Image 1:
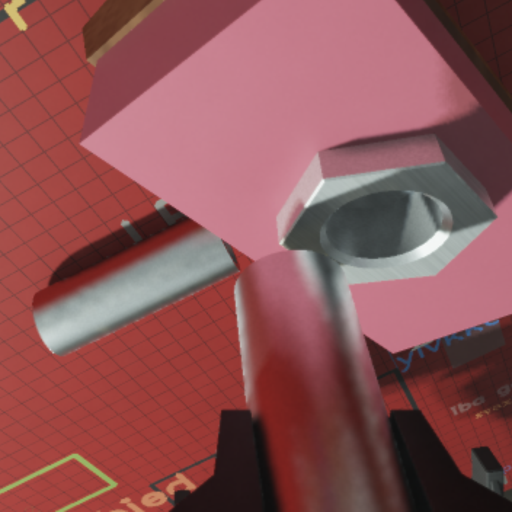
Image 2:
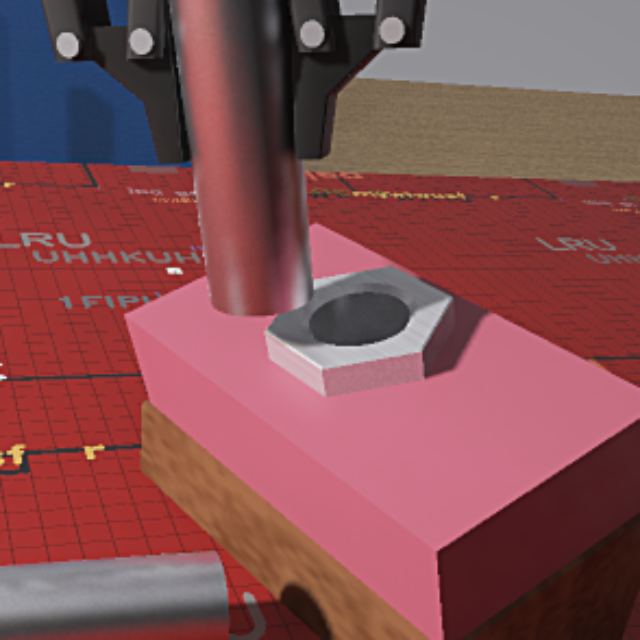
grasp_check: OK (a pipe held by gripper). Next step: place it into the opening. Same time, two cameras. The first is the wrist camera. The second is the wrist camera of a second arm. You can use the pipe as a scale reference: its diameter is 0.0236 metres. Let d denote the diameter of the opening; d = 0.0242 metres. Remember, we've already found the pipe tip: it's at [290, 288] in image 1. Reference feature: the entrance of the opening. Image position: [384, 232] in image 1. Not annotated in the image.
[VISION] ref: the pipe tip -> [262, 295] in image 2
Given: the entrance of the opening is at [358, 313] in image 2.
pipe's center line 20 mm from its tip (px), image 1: [307, 372]
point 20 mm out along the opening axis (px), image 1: [406, 316]
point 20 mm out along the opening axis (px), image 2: [349, 235]
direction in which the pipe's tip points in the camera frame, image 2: [0.07, 0.81, 0.58]
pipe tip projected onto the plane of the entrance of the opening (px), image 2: [269, 333]
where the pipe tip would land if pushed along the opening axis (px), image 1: [285, 249]
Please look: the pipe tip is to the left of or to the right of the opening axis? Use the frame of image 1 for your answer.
left
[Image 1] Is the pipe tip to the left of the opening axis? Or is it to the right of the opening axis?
left
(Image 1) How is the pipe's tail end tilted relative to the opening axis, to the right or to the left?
right
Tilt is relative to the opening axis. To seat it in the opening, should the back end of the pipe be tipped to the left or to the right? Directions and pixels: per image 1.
left
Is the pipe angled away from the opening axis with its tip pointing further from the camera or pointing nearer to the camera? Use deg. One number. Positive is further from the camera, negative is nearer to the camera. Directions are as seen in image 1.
7
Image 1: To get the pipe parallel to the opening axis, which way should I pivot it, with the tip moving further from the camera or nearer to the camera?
nearer
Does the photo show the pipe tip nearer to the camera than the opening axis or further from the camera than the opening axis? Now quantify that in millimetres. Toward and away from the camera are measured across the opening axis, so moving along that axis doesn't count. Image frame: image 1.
further, 1.1 mm
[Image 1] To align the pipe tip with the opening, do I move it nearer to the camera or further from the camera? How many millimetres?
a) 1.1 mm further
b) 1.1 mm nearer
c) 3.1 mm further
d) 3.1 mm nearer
b
